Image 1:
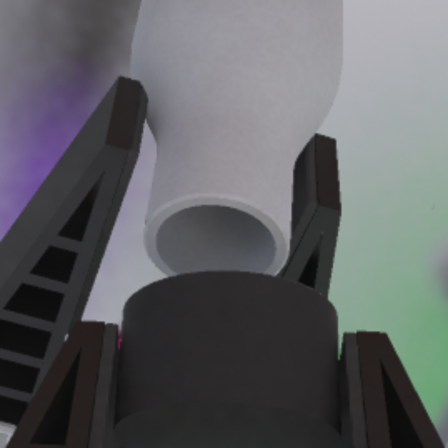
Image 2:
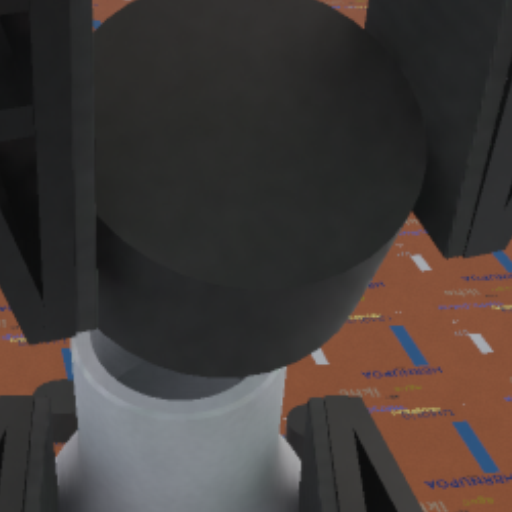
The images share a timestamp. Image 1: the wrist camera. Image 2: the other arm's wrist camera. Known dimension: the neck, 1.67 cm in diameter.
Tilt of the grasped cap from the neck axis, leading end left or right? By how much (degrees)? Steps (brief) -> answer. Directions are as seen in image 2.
Leading end at (210,230)
10 mm back along its center line: (234,154)
If it were straight, that would be at (214,126)
The difference has a component of 20.8 px right
At about 15.58 px/mm, that's 20.8 / 15.58 = 1.3 mm
Its rear end leans asin(1.3 / 10) = 7° that way, so its leading end points left
So: Left, 7°
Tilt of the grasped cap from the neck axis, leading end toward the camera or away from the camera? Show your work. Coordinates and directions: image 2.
If it were straight, the grasped cap would be seen about 43° from end-on
It's seen about 31° from end-on
Its rear end leans 43 - 31 = 12° toward the camera, so its leading end points away from the camera
So: Away
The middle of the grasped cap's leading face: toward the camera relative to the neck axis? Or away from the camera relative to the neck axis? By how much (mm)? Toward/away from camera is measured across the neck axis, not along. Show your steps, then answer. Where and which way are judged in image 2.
Image 2: leading end at (210,230), neck at (179,326)
Image 1: leading end at (229,315), neck at (215,246)
Let g be the gap along the axis, d the offset away from image 2's camera, and s the offset to the right in image 2
s ≈ 2.1 mm
In image 2 it looks 6.8 mm out along the axis: 0.62 g + 0.78 d - 0.01 s = 6.8
In image 1 it looks 7.1 mm out along the axis: 0.75 g - 0.64 d + 0.18 s = 7.1
Solving: g = 9.8 mm, d = 1.0 mm
So: Away, 1.0 mm
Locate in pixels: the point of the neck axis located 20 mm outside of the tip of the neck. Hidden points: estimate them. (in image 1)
(199,394)
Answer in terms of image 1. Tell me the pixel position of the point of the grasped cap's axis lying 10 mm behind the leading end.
(227,406)
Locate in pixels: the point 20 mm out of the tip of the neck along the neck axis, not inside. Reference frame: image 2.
(181,133)
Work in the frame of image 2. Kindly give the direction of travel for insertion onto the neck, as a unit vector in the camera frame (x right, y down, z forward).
[0.04, 0.66, 0.75]
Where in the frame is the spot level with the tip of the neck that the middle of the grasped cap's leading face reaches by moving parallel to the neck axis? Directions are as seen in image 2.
(207,318)
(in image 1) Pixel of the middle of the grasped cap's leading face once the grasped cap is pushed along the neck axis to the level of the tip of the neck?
(235,247)
